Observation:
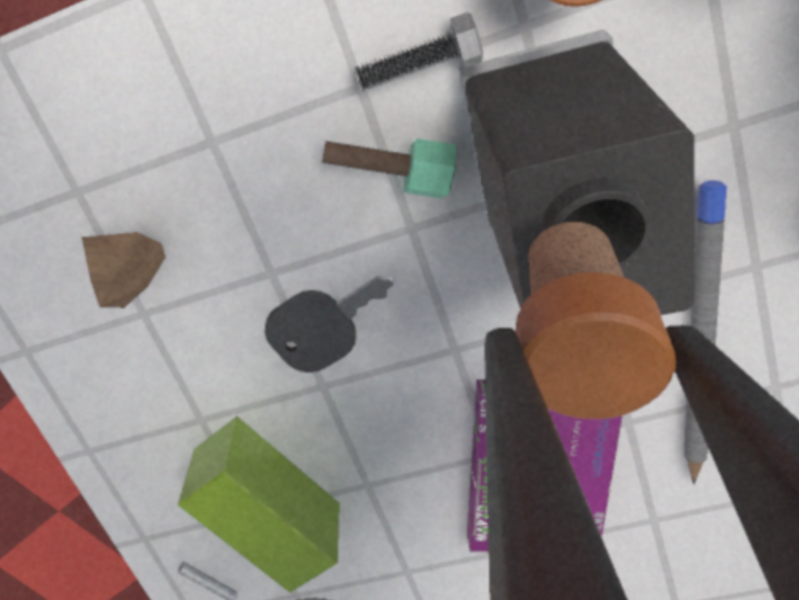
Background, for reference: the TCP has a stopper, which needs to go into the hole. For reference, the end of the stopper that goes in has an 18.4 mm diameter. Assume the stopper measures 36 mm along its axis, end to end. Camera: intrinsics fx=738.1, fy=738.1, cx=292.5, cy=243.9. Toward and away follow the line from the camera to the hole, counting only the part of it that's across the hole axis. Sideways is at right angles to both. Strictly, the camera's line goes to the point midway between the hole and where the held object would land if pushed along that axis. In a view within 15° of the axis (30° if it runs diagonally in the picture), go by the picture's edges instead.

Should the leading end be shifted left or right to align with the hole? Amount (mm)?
Right, 7.3 mm
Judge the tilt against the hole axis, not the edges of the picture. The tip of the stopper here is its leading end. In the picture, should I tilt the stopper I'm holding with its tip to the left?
Yes
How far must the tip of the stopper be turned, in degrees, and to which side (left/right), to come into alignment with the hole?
7 degrees, left
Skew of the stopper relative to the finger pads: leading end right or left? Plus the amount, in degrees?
Right, 8°
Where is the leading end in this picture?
(569, 254)
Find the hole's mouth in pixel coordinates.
(600, 235)
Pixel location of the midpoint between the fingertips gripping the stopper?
(587, 335)
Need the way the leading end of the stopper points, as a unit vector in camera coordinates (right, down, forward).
[0.17, -0.57, 0.81]
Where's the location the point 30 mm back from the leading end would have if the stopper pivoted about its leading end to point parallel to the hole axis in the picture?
(615, 351)
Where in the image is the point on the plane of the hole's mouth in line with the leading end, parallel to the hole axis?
(563, 241)
